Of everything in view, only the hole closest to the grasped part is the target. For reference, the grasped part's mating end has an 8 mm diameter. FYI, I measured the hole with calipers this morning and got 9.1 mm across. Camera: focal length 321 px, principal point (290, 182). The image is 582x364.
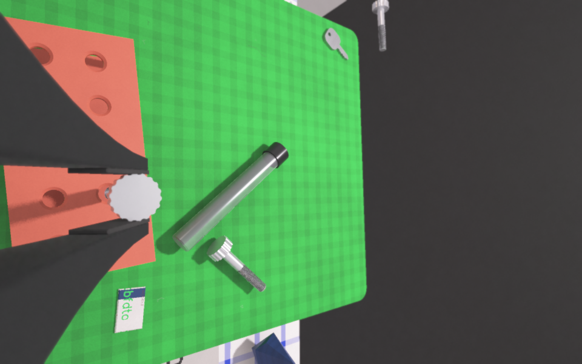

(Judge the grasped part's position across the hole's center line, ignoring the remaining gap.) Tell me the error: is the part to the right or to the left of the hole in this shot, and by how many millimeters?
To the right, 1.1 millimeters
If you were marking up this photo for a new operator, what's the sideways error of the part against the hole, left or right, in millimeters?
Right, 1.1 mm
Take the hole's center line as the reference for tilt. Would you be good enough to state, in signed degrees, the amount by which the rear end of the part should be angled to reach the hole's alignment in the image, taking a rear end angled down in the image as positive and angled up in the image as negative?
-3°
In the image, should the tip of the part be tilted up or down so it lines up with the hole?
down
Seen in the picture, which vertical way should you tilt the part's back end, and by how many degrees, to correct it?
Up, 3°
